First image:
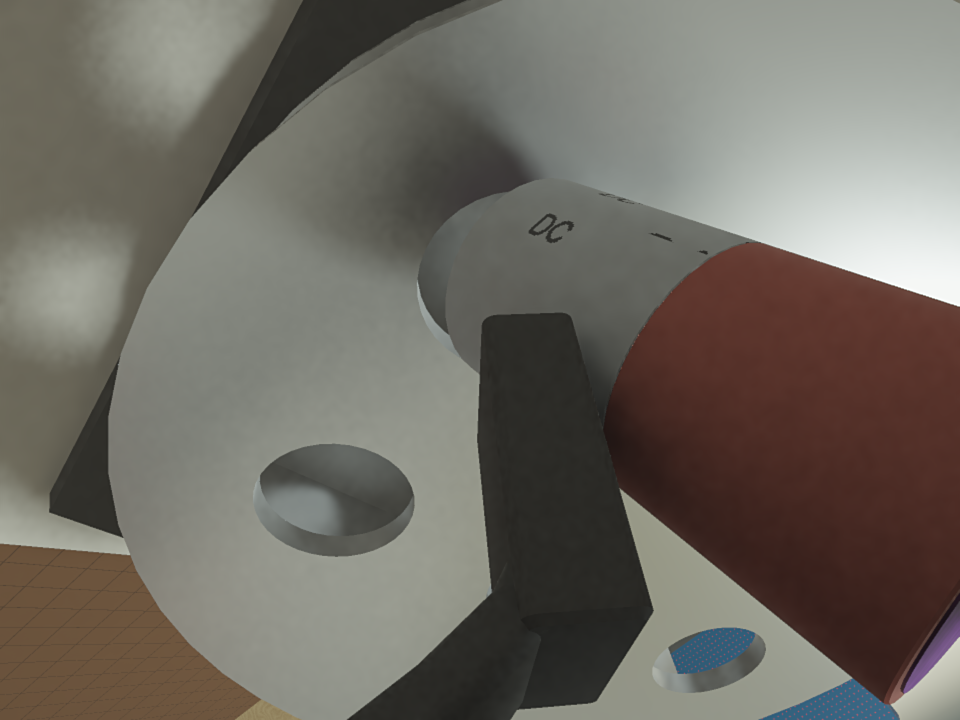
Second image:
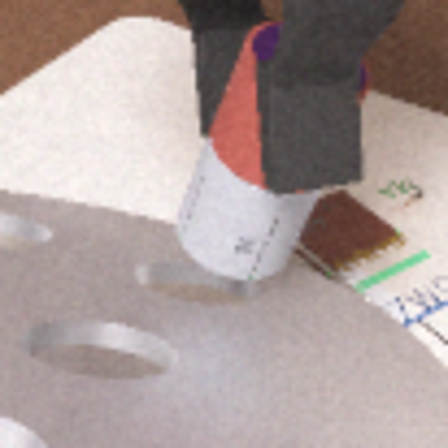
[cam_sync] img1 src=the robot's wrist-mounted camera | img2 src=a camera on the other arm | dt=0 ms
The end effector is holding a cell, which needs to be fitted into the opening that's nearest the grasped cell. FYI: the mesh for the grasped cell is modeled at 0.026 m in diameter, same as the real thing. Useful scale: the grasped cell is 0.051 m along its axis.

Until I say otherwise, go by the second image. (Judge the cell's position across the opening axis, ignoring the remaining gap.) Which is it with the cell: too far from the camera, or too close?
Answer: Too far from the camera, 1.4 mm.

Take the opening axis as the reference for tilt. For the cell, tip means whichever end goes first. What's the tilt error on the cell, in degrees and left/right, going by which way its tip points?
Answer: 10° left

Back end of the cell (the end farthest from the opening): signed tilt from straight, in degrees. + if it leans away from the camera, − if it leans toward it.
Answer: -27°

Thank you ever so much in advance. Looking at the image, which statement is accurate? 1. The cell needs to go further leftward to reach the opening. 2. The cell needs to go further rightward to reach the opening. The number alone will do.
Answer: 1
